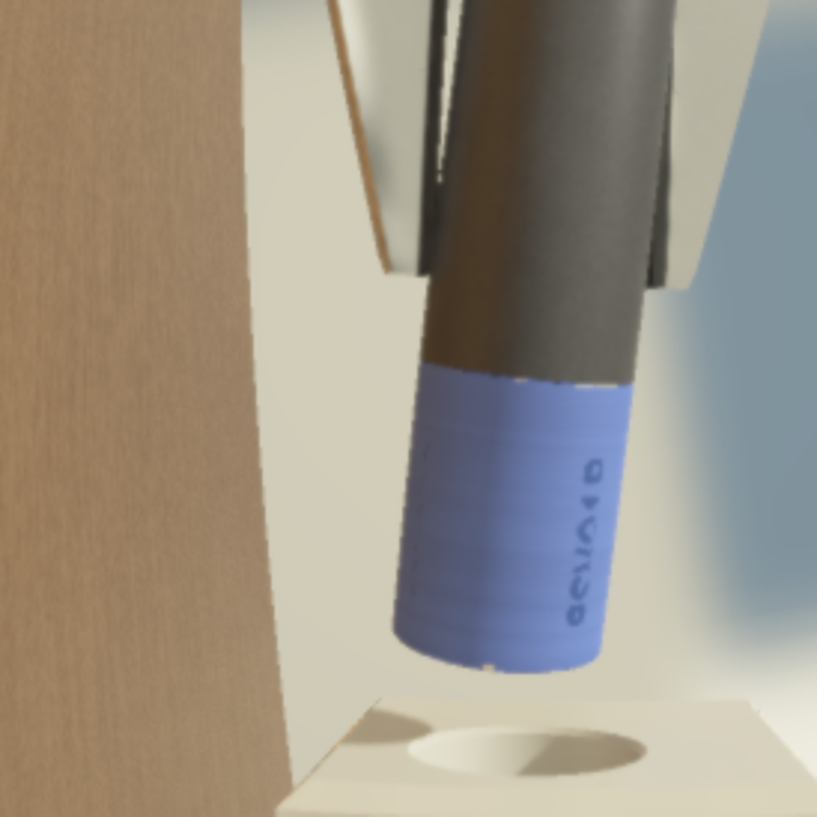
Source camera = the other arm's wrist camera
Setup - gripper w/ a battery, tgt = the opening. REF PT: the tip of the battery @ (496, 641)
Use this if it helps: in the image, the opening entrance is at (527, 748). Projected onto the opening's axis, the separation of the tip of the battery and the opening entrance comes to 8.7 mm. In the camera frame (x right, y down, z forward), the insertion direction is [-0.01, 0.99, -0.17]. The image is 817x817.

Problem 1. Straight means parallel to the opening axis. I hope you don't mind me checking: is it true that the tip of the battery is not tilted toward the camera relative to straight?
Yes

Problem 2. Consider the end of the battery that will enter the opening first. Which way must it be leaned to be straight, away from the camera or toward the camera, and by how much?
Toward the camera, 10.2°

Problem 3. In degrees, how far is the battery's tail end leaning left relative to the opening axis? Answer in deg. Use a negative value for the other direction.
-5.7

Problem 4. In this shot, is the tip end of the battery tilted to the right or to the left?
It's tilted to the left.

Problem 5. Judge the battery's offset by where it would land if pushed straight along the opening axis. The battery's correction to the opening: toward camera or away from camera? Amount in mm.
Toward camera, 4.4 mm.

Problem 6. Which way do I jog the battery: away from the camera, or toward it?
toward

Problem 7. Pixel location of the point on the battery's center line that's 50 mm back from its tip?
(561, 65)

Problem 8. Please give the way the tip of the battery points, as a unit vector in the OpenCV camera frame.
[-0.11, 0.99, 0.00]

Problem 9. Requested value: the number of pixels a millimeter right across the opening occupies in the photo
11.9

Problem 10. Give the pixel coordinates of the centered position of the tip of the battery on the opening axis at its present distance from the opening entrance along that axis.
(528, 648)

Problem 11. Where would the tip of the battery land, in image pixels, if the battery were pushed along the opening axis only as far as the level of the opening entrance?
(495, 738)
